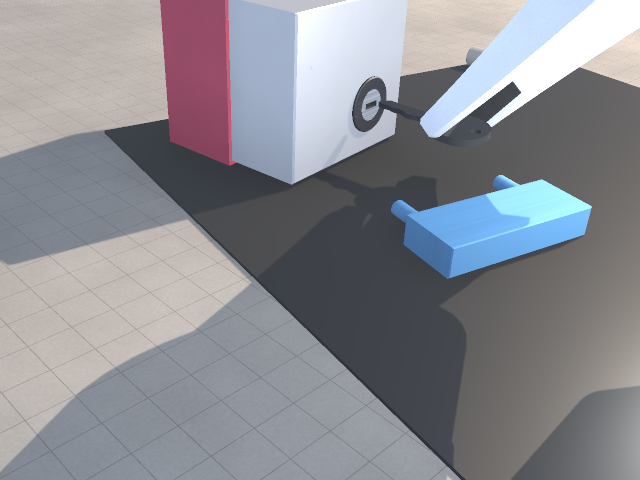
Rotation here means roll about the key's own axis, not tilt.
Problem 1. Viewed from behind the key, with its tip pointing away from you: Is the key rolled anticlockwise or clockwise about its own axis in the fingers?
anticlockwise
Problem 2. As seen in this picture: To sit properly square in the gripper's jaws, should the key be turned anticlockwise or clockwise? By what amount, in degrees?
clockwise, 24 deg
